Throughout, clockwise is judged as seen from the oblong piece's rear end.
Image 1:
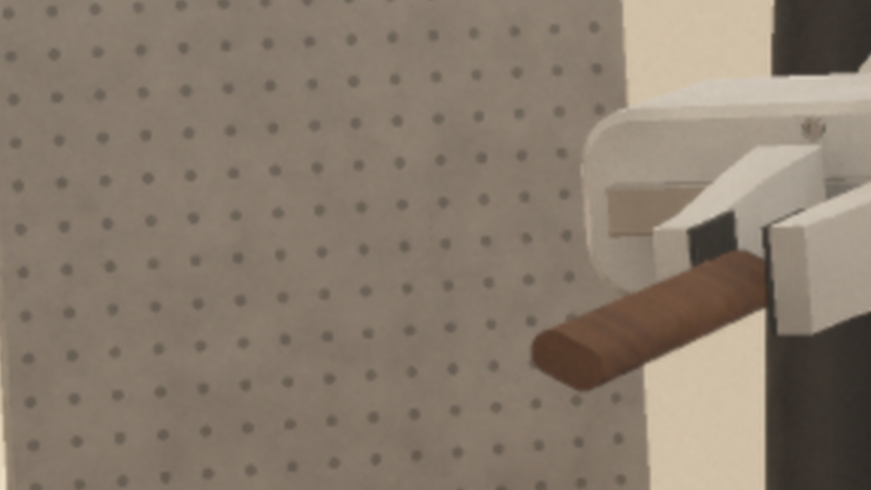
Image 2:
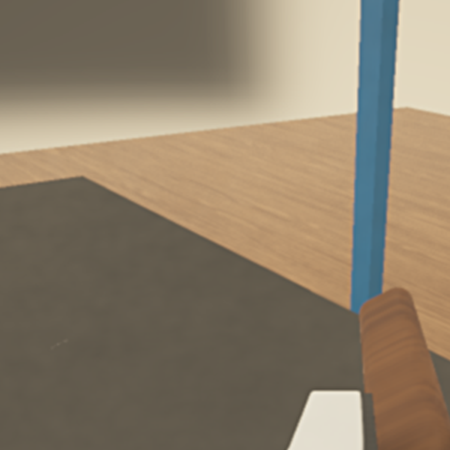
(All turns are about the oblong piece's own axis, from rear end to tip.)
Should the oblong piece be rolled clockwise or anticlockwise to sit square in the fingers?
Clockwise
